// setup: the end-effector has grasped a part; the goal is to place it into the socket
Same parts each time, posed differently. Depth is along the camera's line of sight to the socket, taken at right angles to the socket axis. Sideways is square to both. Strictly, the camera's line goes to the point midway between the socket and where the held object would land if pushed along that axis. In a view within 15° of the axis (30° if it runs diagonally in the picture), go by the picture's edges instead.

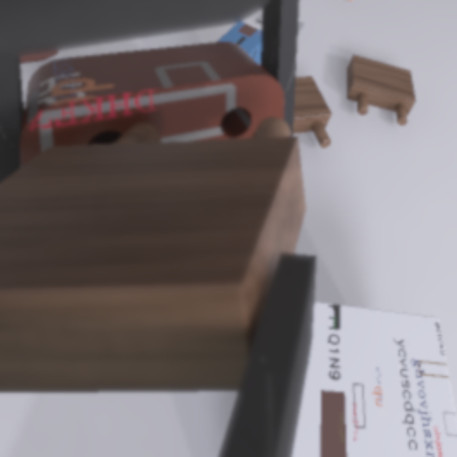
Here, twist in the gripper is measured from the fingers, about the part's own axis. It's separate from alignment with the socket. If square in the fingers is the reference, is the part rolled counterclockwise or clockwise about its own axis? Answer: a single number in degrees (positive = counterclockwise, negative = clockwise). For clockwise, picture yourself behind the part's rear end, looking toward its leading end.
8
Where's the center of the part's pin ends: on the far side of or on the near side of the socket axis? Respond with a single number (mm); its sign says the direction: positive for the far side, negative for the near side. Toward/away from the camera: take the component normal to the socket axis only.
-2.3
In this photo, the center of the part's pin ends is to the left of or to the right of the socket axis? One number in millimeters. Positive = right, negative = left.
6.0
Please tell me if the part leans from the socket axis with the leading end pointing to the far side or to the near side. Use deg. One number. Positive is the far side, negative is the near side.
15
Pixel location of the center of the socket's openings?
(175, 134)

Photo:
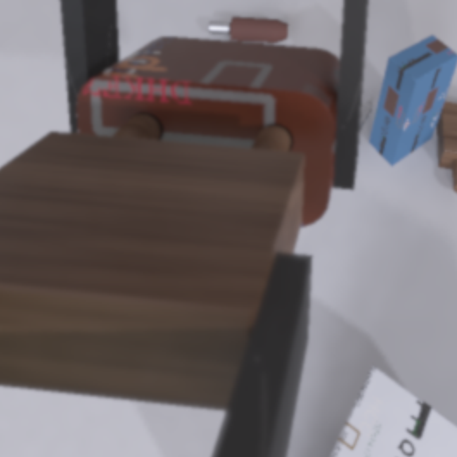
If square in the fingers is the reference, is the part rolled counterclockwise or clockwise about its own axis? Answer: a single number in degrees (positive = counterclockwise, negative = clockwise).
0
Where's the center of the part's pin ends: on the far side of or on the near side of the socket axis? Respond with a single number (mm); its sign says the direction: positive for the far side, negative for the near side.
-0.2
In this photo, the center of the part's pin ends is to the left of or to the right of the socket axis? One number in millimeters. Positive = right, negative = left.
-0.2
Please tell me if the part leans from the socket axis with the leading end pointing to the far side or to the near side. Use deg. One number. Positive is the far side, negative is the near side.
0
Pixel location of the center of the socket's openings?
(210, 134)

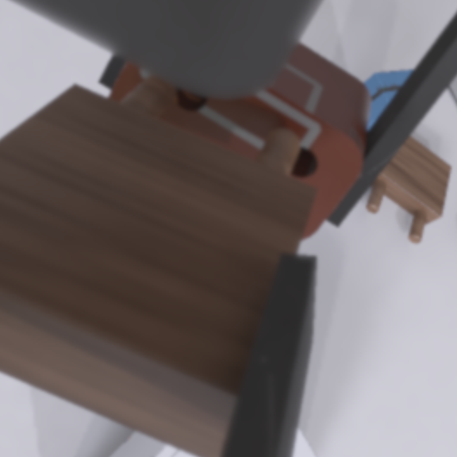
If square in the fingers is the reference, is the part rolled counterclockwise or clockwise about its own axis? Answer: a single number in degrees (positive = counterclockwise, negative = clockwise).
-19
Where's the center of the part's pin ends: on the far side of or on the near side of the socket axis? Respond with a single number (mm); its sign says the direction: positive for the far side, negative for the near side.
-2.2
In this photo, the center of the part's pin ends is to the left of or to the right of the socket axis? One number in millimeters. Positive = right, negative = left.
-5.6
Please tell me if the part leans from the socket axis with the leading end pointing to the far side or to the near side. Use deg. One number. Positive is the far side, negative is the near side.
-6
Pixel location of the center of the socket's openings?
(245, 128)

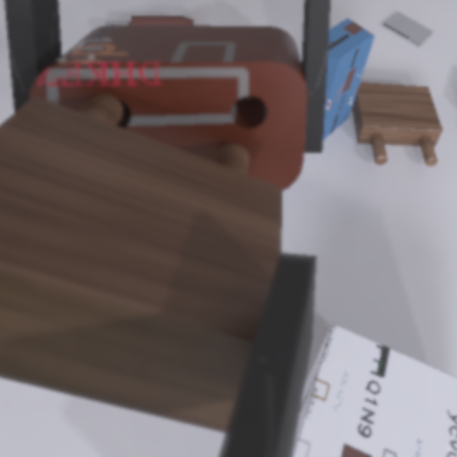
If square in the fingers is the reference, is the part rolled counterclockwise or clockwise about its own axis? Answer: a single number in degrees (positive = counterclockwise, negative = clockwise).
-24
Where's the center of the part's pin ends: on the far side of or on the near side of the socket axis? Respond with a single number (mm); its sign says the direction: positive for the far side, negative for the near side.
4.6
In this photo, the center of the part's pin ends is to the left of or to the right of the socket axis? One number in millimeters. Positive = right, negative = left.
-0.8
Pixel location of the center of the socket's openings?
(182, 113)

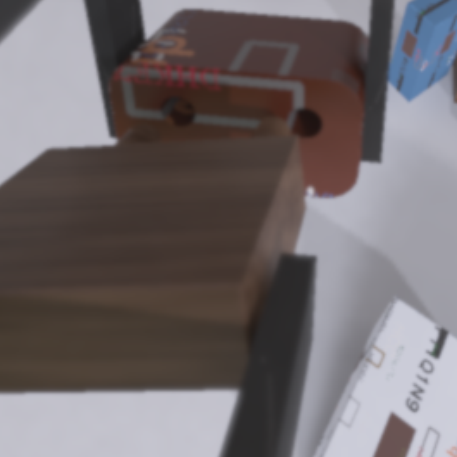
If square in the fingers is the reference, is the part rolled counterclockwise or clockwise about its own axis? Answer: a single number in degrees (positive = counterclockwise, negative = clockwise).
9
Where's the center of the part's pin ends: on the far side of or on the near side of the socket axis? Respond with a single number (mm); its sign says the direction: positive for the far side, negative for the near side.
4.3
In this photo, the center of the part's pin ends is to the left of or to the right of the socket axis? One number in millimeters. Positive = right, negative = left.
-4.3
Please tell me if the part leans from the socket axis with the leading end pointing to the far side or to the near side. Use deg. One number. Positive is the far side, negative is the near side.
10
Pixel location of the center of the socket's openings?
(241, 117)
